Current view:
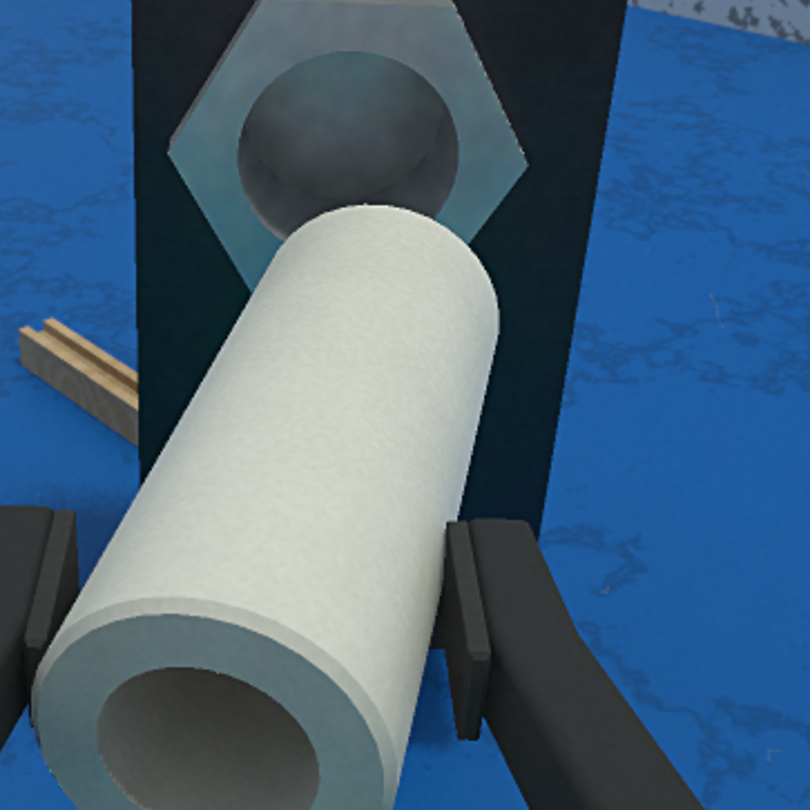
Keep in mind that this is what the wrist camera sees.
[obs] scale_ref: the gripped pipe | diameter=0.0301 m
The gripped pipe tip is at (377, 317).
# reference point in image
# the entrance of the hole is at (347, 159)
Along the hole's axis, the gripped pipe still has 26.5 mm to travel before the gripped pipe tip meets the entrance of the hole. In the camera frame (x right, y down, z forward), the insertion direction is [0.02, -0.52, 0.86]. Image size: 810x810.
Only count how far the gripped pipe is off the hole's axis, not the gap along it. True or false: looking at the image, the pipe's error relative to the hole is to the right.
True
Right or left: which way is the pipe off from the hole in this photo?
It's off to the right.
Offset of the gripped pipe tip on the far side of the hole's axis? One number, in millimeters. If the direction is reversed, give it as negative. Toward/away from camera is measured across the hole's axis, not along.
11
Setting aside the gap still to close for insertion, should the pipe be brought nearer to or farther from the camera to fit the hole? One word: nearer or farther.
nearer
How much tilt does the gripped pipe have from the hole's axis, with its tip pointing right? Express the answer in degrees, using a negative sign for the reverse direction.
13
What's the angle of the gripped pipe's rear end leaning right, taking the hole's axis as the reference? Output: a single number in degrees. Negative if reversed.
-13
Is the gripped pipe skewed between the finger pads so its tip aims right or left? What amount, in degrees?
right, 13 deg
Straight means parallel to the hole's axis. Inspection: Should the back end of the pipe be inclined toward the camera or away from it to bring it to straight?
The back end should be inclined 3° away from the camera.
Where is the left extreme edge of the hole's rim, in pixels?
(238, 172)
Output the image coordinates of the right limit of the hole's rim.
(458, 146)
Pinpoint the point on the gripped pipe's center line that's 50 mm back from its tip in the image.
(287, 549)
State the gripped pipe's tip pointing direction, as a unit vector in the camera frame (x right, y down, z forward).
[0.24, -0.49, 0.84]
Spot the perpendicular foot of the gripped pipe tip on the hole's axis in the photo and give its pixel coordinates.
(355, 241)
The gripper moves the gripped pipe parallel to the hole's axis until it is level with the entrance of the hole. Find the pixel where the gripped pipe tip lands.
(367, 229)
